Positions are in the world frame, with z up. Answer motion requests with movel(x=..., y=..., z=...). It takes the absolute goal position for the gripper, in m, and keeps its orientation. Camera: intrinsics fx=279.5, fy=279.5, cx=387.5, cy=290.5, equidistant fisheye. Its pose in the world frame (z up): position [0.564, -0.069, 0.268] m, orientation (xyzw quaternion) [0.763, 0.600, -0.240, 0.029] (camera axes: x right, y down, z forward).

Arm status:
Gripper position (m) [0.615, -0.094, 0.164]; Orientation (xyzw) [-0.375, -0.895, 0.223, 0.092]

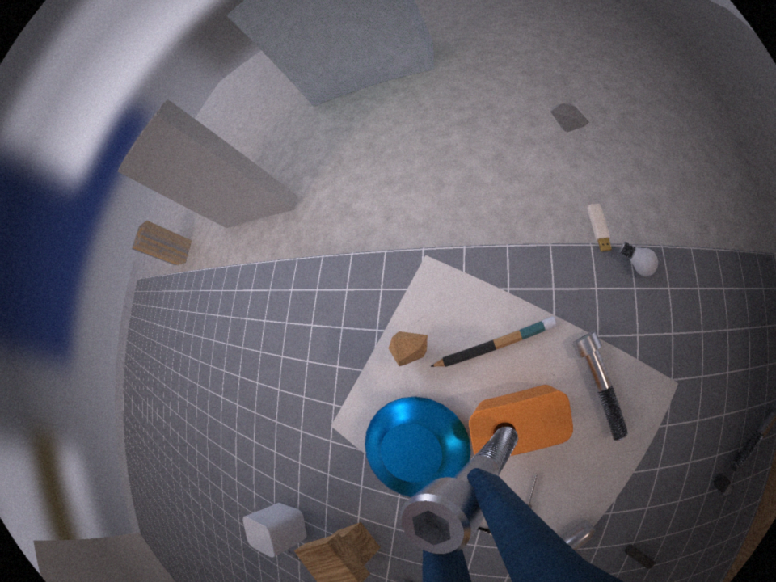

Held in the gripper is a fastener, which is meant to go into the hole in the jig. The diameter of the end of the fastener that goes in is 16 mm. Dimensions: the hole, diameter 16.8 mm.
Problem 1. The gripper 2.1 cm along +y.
movel(x=0.615, y=-0.073, z=0.164)

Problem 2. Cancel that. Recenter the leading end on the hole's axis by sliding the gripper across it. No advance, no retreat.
movel(x=0.618, y=-0.096, z=0.164)
